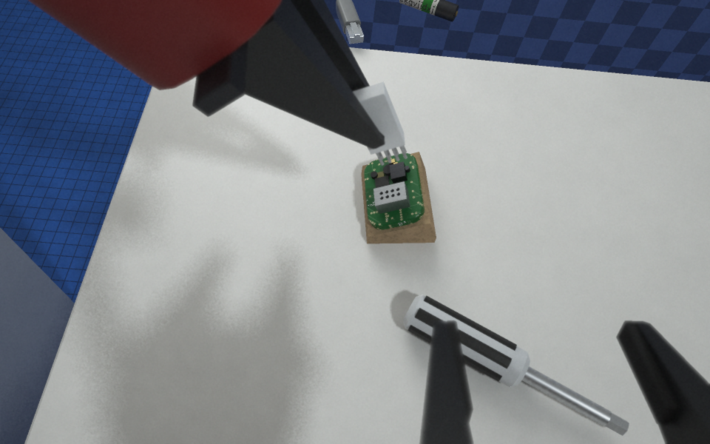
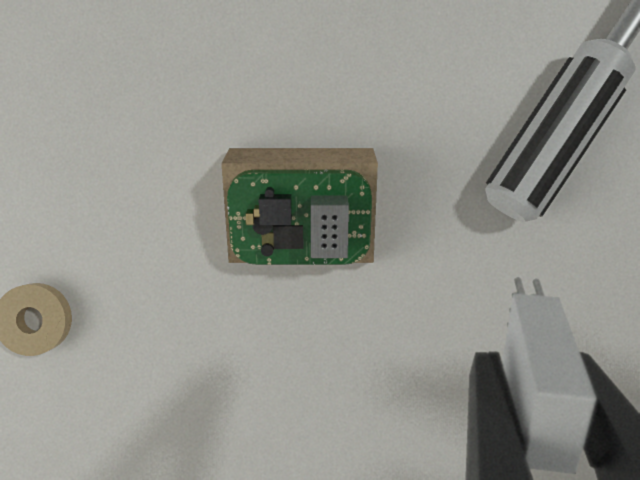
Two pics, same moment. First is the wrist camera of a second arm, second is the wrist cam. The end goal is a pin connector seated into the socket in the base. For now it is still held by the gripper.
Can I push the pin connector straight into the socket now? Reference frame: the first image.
Not yet. Tilt the pin connector's rear end 10° nearer to the camera, pivoting on its tip. Move the pin connector 10 mm to the left and 42 mm further from the camera. Then guide it straight in.

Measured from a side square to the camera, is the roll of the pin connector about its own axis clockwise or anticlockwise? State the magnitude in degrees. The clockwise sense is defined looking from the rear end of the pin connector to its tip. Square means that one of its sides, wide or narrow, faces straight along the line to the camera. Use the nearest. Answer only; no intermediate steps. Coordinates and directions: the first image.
Clockwise, 13°
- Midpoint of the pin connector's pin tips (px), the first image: (393, 158)
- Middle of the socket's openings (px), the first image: (389, 193)
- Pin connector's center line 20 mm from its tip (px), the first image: (379, 124)
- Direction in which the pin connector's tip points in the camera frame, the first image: [0.36, 0.60, 0.72]
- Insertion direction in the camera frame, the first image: [0.32, 0.47, 0.82]
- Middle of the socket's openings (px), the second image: (329, 232)
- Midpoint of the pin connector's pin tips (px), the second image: (522, 303)
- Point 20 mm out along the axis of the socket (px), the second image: (330, 258)
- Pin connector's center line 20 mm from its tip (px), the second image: (539, 365)
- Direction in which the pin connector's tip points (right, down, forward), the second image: [0.16, -0.44, 0.88]
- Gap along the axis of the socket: 81 mm
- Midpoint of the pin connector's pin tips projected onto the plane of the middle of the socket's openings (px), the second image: (445, 175)
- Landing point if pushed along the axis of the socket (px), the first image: (430, 241)
